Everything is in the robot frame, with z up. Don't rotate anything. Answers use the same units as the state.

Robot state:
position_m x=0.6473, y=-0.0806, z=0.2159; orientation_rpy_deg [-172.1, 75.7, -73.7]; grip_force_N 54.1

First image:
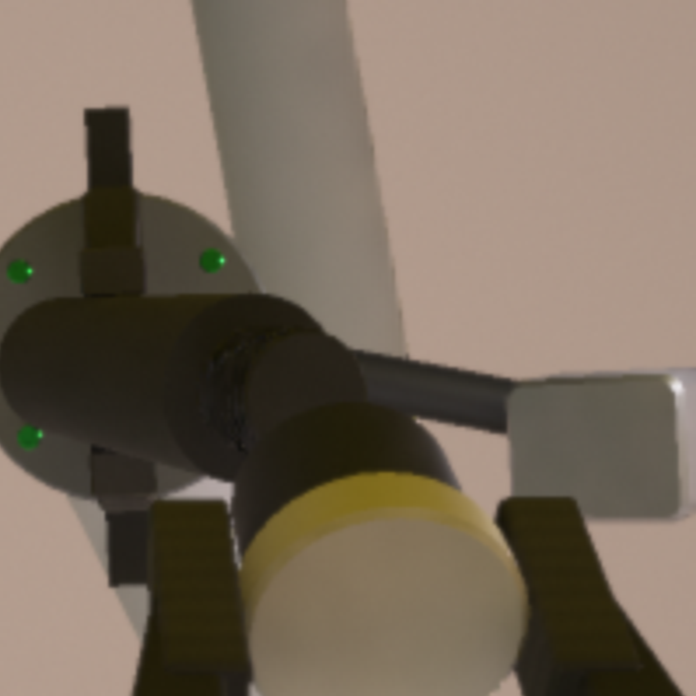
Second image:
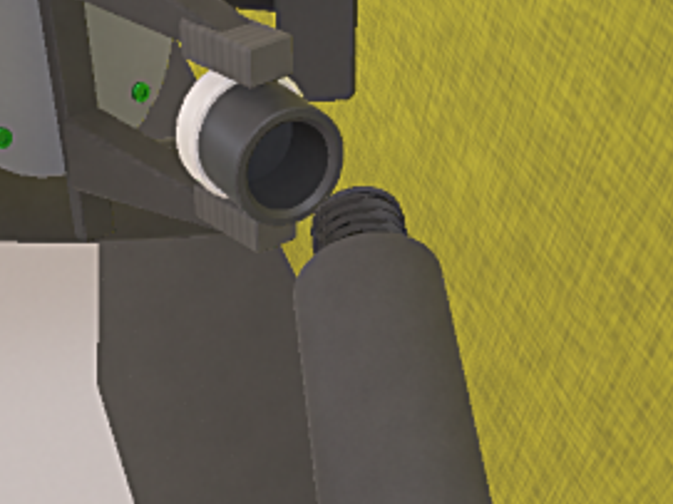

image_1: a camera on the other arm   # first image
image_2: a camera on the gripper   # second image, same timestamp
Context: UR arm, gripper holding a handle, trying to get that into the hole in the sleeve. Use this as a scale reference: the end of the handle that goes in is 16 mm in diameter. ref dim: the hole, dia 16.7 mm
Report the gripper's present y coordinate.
-0.0806 m
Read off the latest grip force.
54.1 N
